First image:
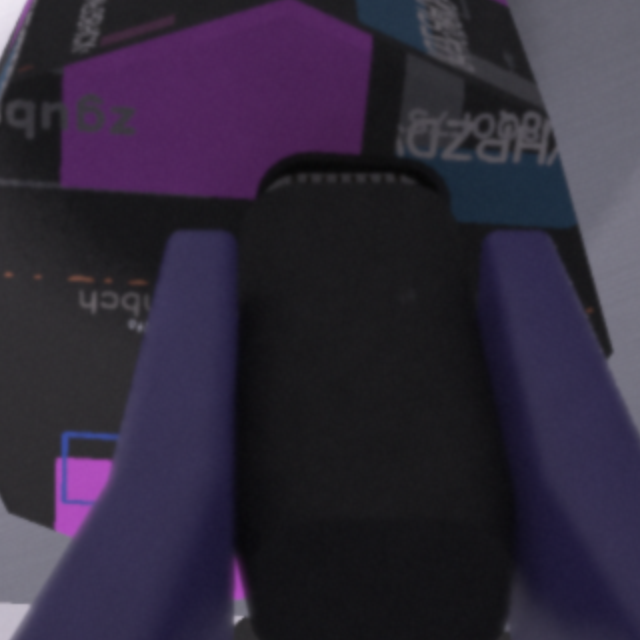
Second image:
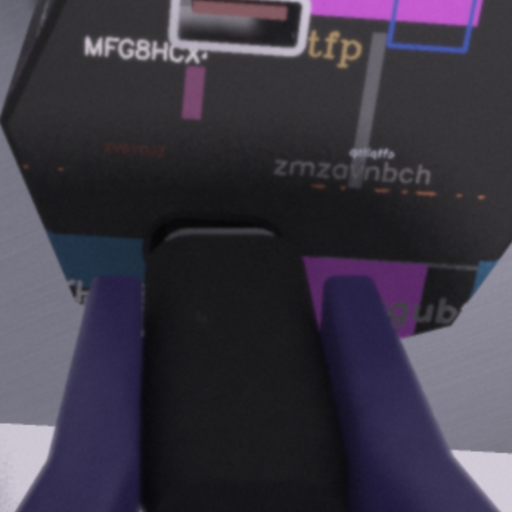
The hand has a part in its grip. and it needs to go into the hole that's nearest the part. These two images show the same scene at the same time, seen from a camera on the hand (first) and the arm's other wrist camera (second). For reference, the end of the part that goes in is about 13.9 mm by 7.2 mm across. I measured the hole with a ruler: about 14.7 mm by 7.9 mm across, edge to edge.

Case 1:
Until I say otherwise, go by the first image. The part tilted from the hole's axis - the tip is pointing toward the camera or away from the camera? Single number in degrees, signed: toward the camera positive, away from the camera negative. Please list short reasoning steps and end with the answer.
If it were straight, the part would be seen about 29° from end-on
It's seen about 29° from end-on
Its back end leans 29 - 29 = 0°
Answer: 0

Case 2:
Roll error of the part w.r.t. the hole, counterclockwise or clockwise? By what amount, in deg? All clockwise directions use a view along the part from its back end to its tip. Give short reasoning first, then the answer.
Across its tip, its midline runs from (260, 211) to (428, 211)
Matched to the hole, that would run from (260, 205) to (427, 216)
So it's rolled about 4° counterclockwise
Answer: 4° counterclockwise

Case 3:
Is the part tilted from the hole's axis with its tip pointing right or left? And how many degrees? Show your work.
Tip at (344, 211)
30 mm back along its center line: (365, 432)
If it were straight, that would be at (365, 432)
The difference has a component of 0.0 px left
At about 15.18 px/mm, that's 0.0 / 15.18 = 0.0 mm
Its back end leans asin(0.0 / 30) = 0° that way
Answer: 0°

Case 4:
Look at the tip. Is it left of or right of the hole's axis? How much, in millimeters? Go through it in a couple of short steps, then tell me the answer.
Tip at (344, 211), hole at (353, 205)
Gap along the axis ≈ 1.1 mm
Pushed straight in, it lands at (343, 204)
Its miss has a component of 9.2 px left
Scale that way ≈ 12.04 px/mm
Offset = 9.2 / 12.04 = 0.8 mm
Answer: 0.8 mm left
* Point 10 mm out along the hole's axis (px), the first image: (359, 267)
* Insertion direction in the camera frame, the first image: [0.00, -0.47, 0.88]
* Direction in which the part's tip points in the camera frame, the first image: [0.00, -0.47, 0.88]
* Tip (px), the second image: (221, 256)
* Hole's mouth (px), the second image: (214, 251)
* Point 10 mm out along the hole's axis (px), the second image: (218, 296)
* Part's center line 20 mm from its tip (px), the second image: (231, 356)
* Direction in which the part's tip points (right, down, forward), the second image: [0.00, -0.47, 0.88]
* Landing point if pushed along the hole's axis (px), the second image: (221, 251)
